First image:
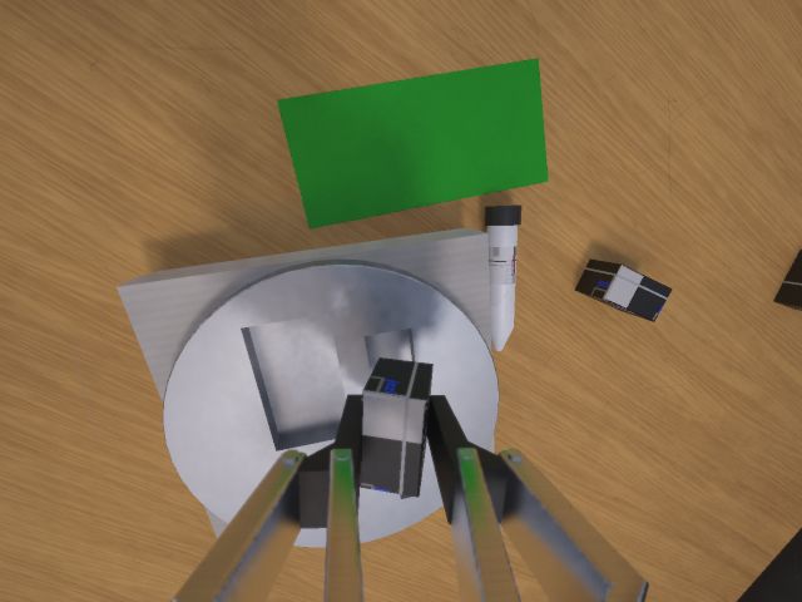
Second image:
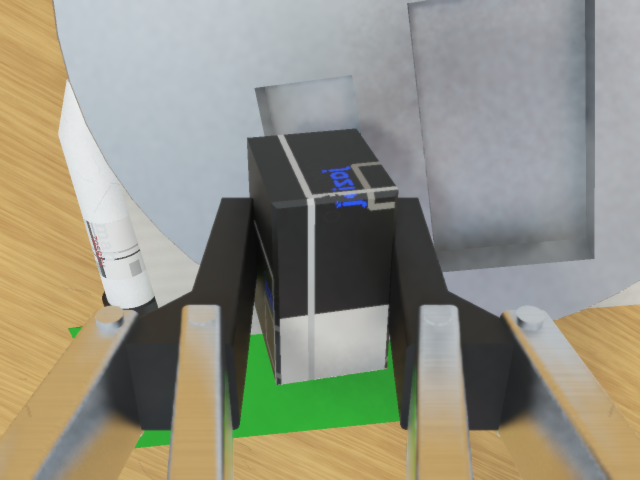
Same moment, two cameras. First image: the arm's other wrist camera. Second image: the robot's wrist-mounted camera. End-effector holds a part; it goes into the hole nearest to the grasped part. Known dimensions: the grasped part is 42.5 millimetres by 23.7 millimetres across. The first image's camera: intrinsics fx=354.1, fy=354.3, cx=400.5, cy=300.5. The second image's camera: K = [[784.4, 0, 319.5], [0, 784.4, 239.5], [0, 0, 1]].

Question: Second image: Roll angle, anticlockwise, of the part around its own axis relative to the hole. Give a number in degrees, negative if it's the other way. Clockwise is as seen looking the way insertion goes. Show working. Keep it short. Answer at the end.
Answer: Across its leading end, its midline runs from (254, 223) to (348, 213)
Matched to the hole, that would run from (255, 230) to (348, 206)
So it's rolled about 10° clockwise
Final answer: -10

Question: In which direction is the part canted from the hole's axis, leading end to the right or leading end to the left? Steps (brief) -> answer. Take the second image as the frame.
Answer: Leading end at (302, 218)
30 mm back along its center line: (333, 292)
If it were straight, that would be at (283, 290)
The difference has a component of 49.2 px to the right
At about 5.16 px/mm, that's 49.2 / 5.16 = 9.5 mm
Its rear end leans asin(9.5 / 30) = 18° that way, so its leading end points to the left
Final answer: Left

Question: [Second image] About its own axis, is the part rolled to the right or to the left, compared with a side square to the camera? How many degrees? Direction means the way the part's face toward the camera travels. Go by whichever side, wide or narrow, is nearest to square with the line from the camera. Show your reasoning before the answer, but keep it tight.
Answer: Across its leading end, its midline runs from (254, 223) to (348, 213)
Square to the camera, that would run from (257, 237) to (346, 199)
So it's rolled about 20° to the right
Final answer: Right, 20°
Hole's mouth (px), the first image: (393, 369)
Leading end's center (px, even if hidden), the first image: (403, 402)
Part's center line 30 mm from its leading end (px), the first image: (391, 446)
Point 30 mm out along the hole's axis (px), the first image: (402, 401)
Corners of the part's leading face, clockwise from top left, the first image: (381, 358), (431, 364), (424, 443), (378, 436)
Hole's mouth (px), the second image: (317, 161)
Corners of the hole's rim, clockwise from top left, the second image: (254, 87), (352, 75), (375, 230), (286, 238)
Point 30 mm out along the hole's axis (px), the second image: (303, 214)
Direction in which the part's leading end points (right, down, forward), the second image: [-0.23, -0.50, 0.84]
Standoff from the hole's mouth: 31.2 mm
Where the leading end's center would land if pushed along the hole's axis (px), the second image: (316, 163)
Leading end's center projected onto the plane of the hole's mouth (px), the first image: (393, 368)
